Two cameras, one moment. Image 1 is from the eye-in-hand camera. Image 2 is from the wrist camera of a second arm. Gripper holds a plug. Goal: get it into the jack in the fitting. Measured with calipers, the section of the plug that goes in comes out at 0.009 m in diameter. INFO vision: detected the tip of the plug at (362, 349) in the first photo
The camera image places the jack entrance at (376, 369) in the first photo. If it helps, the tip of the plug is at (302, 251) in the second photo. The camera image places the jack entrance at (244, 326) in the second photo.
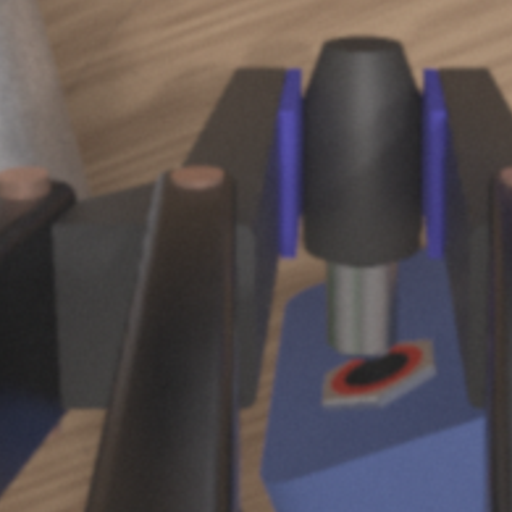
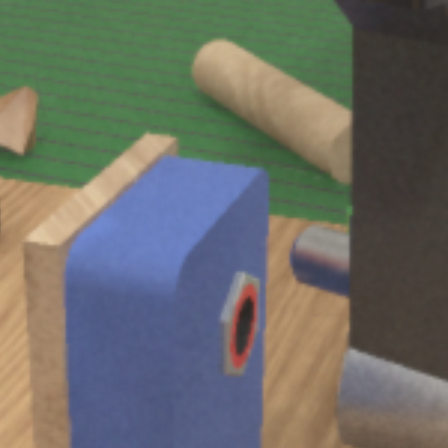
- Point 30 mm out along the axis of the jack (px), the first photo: (300, 170)
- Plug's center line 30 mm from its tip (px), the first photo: (362, 119)
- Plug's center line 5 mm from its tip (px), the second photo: (329, 260)
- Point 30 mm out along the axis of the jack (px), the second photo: (433, 357)
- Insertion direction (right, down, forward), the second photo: [-0.96, -0.16, 0.24]
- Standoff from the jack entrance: 9.2 mm
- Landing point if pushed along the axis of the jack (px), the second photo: (243, 242)
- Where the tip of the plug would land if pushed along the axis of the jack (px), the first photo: (386, 413)
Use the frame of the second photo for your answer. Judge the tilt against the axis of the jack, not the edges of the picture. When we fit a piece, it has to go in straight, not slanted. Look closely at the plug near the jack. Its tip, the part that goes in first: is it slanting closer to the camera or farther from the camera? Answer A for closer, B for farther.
B
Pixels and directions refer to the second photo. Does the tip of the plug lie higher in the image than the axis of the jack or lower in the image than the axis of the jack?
Higher
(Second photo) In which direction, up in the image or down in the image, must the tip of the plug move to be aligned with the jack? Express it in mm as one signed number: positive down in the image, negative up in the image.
+12.5
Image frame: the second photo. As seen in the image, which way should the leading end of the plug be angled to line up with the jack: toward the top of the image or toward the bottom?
bottom
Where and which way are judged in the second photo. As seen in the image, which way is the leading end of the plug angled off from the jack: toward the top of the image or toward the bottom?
top
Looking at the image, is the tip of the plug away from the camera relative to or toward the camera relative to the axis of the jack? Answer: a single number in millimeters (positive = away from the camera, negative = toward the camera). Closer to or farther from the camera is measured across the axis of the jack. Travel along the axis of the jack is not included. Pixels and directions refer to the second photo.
-7.7
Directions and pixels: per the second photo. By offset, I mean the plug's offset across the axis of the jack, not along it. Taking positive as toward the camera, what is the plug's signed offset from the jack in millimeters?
+7.7 mm
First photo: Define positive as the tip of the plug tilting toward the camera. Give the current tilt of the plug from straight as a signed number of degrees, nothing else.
-4
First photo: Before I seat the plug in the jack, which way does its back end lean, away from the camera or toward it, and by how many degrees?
Toward the camera, by 4 degrees.
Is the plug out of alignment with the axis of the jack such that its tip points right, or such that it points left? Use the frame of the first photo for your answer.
Left
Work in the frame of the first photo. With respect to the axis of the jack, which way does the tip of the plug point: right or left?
Left
